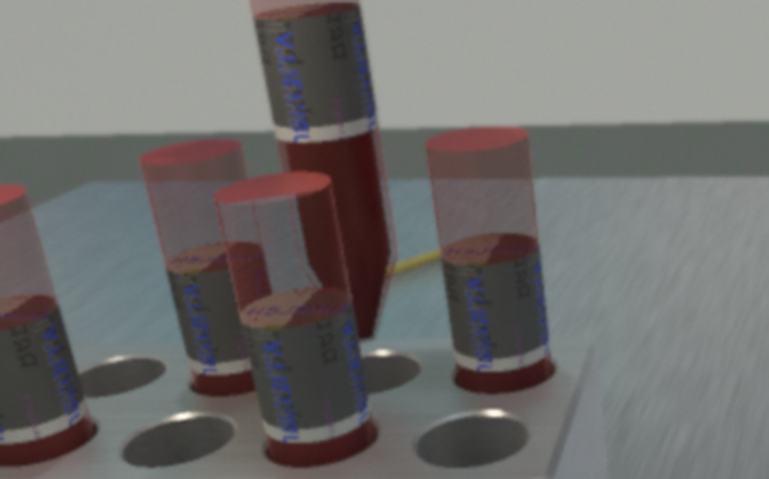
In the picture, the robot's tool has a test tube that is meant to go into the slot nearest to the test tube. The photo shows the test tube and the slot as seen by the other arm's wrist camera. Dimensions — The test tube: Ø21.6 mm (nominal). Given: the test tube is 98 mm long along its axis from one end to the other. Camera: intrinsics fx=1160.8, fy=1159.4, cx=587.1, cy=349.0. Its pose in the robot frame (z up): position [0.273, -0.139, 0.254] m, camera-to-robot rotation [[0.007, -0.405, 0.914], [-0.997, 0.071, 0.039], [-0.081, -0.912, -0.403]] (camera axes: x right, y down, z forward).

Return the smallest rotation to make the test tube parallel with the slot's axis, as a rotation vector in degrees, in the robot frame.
[0, 0, 0]
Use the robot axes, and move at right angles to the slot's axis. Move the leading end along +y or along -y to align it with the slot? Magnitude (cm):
0.01 cm -y
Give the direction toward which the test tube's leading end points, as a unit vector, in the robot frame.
[0.00, 0.00, -1.00]
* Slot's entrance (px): [370, 372]
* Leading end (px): [364, 339]
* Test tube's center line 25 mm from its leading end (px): [346, 235]
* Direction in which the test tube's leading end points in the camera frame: [0.08, 0.91, 0.41]
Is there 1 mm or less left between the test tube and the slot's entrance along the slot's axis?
No
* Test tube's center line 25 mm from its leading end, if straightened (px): [346, 235]
